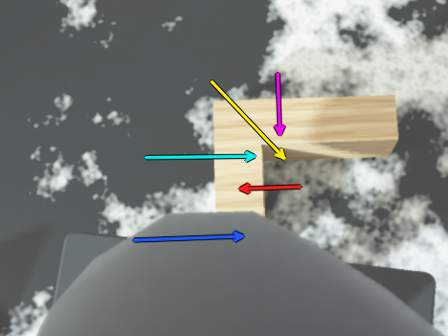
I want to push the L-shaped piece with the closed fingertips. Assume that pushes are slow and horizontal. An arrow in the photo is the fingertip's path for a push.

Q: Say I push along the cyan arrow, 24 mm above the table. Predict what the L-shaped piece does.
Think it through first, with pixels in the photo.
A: The push goes from [146, 157] to [254, 156].
In the photo, it goes mostly right.
The center of mass is at [280, 159]. Projected to the push's height, it's at [280, 154].
The push's line passes through the center of mass.
Pushing right, through the center of mass, slides it with almost no turn.
Answer: It slides along with almost no turn.
